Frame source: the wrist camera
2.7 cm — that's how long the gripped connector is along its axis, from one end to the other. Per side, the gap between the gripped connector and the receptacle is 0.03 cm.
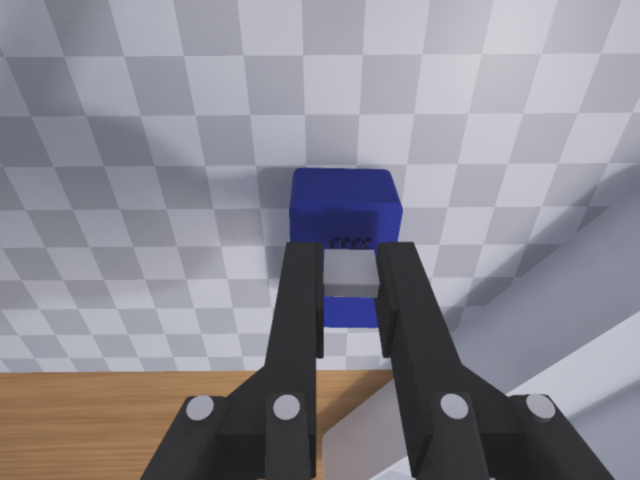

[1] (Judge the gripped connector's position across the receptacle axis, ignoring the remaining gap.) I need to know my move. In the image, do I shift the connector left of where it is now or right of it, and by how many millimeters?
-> Right of it, 1.7 mm
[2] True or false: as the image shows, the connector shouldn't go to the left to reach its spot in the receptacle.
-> True
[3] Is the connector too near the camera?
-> Yes
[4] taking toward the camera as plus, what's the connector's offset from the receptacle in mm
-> +0.7 mm
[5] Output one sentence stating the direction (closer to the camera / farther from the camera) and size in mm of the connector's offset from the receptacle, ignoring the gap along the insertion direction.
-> The connector is 0.7 mm closer to the camera.
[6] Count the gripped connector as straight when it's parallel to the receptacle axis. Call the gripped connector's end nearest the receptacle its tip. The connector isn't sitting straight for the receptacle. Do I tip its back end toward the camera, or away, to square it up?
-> Away
